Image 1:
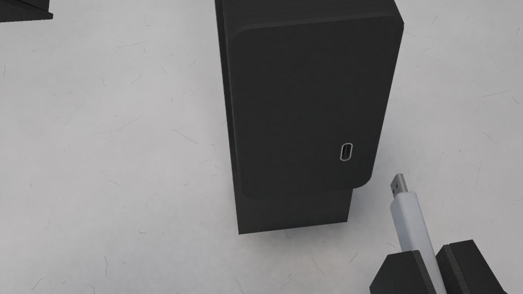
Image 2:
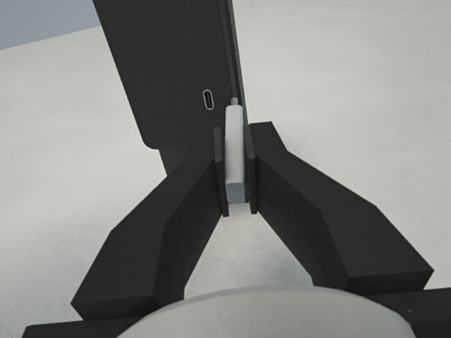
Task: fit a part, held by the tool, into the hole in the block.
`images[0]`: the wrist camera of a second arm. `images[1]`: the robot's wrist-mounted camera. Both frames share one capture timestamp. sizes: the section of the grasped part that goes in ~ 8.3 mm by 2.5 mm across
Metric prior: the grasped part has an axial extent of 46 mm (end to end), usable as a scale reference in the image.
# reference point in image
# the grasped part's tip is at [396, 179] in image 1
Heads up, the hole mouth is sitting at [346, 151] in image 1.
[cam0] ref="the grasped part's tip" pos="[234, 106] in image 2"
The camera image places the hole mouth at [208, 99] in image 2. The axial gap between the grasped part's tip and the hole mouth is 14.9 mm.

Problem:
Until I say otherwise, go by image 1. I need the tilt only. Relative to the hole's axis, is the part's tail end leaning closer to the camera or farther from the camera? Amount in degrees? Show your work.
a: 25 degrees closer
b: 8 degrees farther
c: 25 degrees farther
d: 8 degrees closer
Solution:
If it were straight, the part would be seen about 57° from end-on
It's seen about 65° from end-on
Its tail end leans 65 - 57 = 8° farther from the camera, so its tip points closer to the camera
Final answer: b
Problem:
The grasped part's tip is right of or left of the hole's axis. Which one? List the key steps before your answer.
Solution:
Tip at [396, 179], hole at [346, 151]
Gap along the axis ≈ 14.9 mm
Pushed straight in, it lands at [384, 143]
Its miss has a component of 38.9 px right
Scale that way ≈ 3.06 px/mm
Offset = 38.9 / 3.06 = 12.7 mm
Final answer: Right
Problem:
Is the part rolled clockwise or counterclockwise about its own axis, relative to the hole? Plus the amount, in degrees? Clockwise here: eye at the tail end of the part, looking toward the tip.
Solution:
Clockwise, 4 degrees
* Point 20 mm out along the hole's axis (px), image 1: [360, 201]
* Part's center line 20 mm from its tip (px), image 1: [413, 238]
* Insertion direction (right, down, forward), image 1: [-0.12, -0.77, 0.63]
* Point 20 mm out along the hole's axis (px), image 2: [203, 121]
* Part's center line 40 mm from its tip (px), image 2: [235, 179]
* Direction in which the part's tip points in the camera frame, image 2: [0.02, -0.70, 0.71]
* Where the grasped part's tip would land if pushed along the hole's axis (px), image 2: [236, 90]
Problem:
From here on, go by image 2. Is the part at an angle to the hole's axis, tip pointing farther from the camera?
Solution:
No
